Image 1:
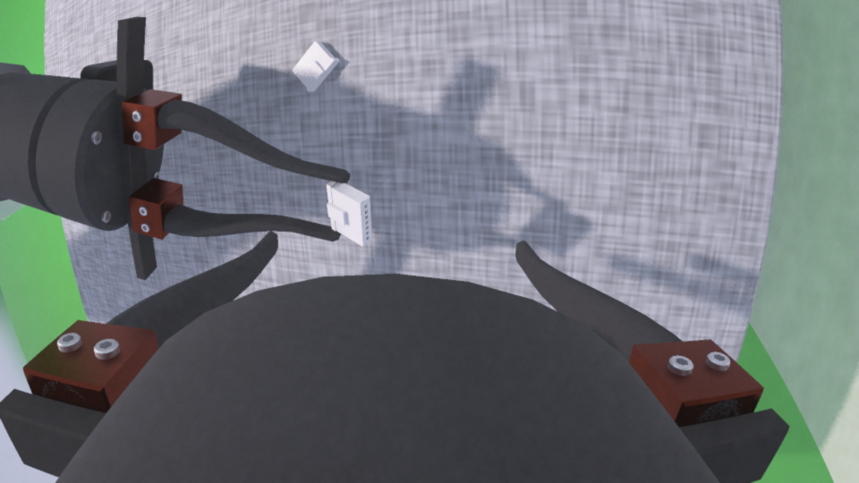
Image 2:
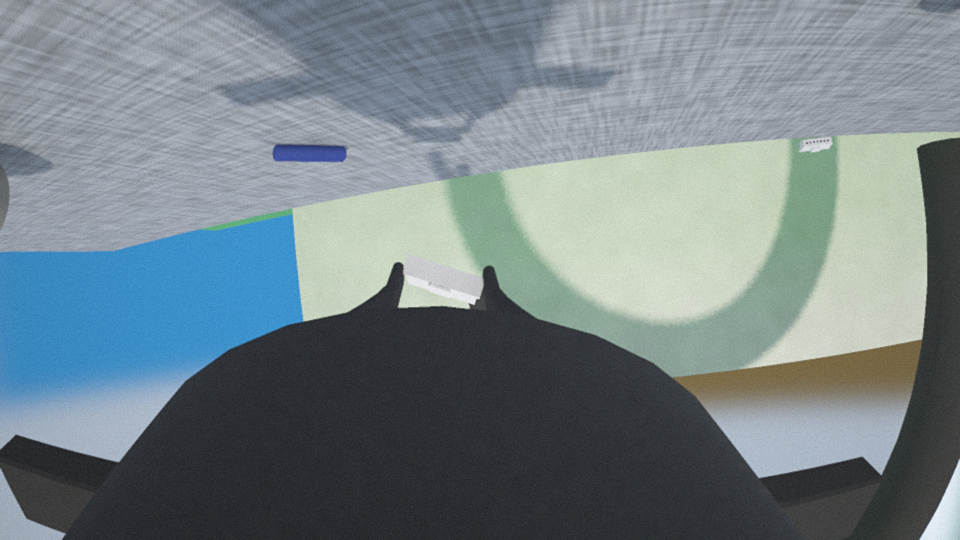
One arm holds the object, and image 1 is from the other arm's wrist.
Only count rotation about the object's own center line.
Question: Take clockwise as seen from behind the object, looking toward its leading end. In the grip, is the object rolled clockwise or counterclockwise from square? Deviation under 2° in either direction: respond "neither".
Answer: clockwise
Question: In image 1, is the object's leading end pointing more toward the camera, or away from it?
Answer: toward
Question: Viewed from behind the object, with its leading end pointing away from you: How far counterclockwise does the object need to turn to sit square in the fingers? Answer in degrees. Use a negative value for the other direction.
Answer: 16
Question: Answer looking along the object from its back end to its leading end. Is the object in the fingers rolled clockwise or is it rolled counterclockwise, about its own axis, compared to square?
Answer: clockwise
